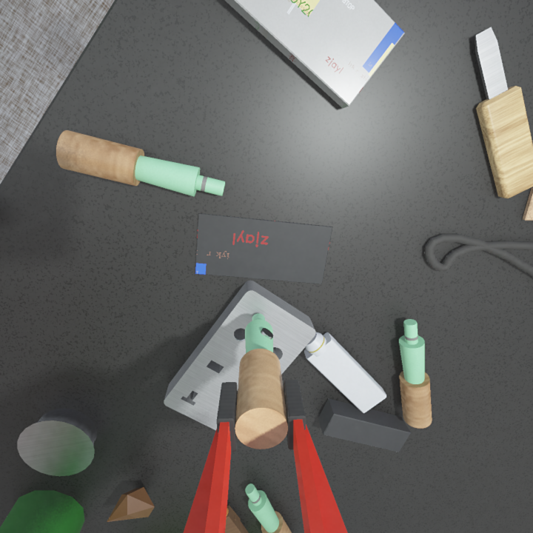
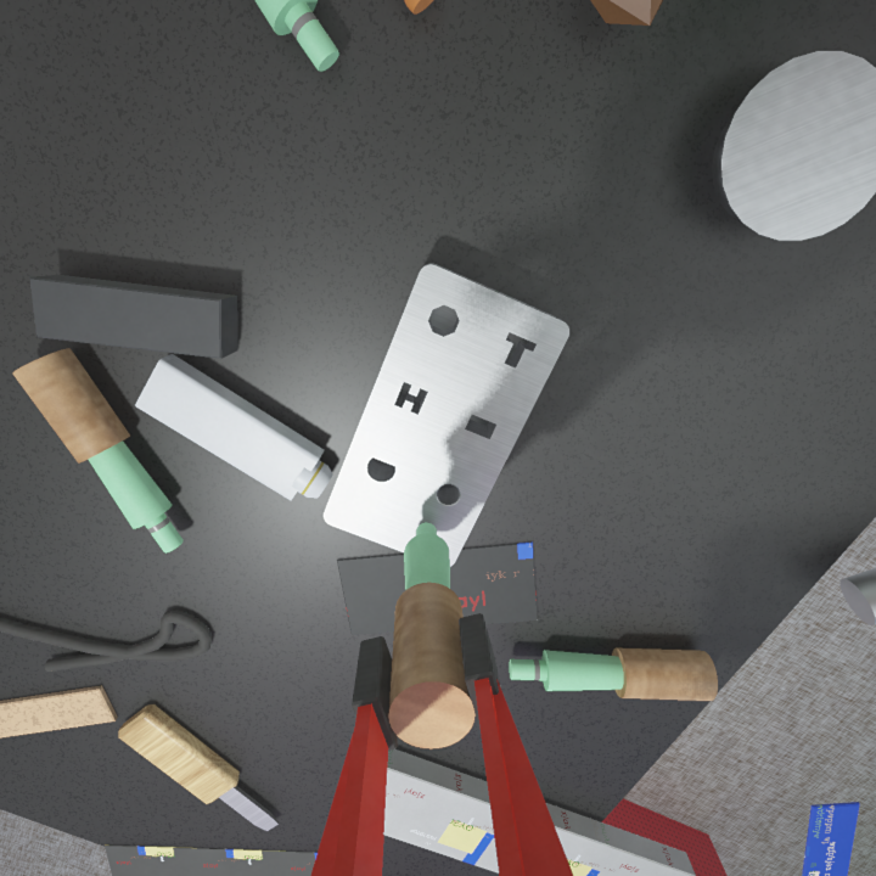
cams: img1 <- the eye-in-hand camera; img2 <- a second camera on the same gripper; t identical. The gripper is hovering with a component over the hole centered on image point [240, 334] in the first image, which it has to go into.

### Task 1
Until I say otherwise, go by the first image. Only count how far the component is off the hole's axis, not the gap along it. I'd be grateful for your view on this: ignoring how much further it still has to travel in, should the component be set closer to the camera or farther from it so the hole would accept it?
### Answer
farther

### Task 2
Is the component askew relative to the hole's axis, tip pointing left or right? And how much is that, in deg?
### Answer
2.4 deg right

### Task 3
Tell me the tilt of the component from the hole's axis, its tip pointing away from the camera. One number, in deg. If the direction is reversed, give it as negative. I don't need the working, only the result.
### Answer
0.6
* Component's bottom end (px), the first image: (258, 319)
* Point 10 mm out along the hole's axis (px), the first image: (240, 343)
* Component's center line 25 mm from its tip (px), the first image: (259, 340)
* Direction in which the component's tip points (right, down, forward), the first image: [-0.02, -0.32, 0.95]
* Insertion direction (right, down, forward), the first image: [-0.06, -0.33, 0.94]
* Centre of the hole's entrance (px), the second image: (448, 495)
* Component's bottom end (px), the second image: (426, 531)
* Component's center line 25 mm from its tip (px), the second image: (427, 567)
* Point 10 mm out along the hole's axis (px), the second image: (448, 506)
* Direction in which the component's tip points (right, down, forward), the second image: [-0.02, -0.32, 0.95]
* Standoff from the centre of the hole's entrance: 2 mm
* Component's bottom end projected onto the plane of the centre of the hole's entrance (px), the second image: (426, 528)
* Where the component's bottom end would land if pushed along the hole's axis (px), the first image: (258, 317)

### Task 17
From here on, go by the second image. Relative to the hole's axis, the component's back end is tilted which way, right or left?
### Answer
Right
